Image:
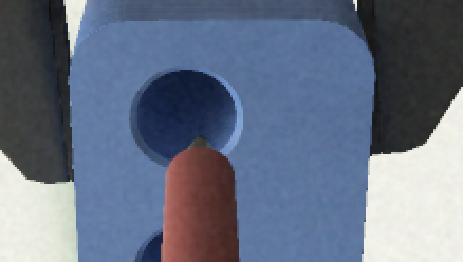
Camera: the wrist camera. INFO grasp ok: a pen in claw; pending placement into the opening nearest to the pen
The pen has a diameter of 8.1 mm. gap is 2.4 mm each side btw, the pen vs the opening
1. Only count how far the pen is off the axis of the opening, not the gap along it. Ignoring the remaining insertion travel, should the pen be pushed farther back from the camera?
No.
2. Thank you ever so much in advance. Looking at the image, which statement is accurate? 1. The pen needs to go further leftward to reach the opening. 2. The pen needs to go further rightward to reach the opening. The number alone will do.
1
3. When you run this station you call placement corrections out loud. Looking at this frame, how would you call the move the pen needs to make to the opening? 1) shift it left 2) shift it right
1
